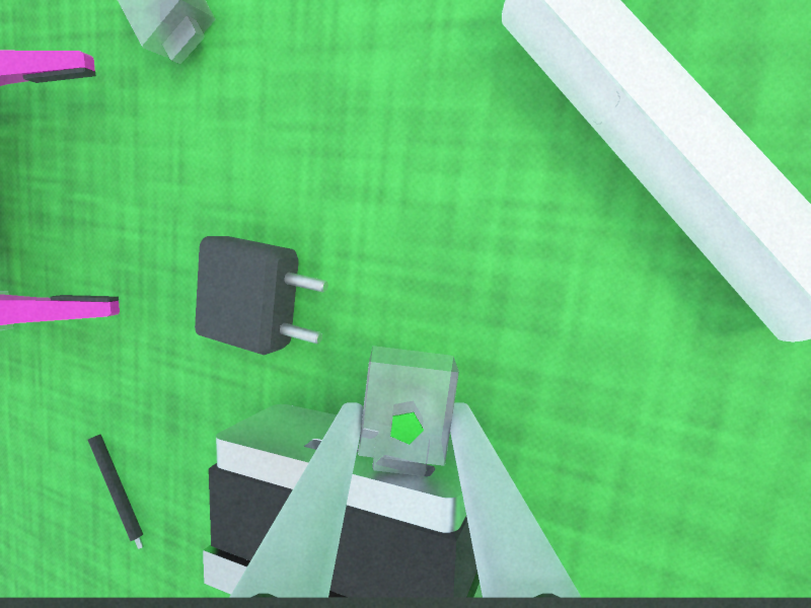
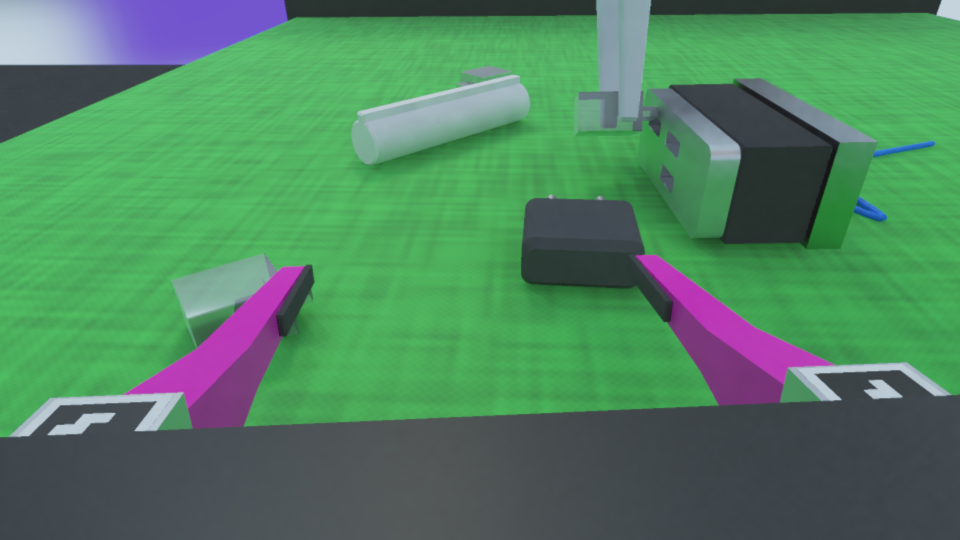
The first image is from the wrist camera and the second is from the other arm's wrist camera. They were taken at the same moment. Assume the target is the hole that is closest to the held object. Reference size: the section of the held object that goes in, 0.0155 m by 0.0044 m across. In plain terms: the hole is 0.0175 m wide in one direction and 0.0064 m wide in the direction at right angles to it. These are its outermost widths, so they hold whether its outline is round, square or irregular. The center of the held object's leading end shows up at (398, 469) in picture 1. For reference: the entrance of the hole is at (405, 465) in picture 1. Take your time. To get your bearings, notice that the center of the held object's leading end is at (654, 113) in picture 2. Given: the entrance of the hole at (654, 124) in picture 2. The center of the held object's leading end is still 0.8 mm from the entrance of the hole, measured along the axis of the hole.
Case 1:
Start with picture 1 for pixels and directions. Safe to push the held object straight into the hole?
No. Swing the held object's back end 5 deg left, pivoting on its tip. Turn it 23 deg clockwise, as seen from its back end. Shift the held object 1.9 mm right and 4.3 mm to the far side. Then push it straight in.

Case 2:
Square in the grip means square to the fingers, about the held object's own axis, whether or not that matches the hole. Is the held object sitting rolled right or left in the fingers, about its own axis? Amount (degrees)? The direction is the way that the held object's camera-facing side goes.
0 deg
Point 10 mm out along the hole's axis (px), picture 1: (406, 434)
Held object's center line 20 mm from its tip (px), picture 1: (407, 405)
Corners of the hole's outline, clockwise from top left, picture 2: (650, 111), (661, 123), (659, 137), (648, 125)
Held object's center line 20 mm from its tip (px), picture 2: (608, 114)
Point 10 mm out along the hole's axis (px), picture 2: (632, 124)
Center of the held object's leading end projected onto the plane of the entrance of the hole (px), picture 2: (656, 113)
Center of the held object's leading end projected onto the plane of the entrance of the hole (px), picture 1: (398, 472)

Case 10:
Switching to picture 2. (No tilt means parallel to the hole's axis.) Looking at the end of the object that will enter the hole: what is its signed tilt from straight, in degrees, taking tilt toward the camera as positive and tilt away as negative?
5°

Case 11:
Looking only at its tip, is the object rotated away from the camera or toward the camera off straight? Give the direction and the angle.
Toward the camera, 5°
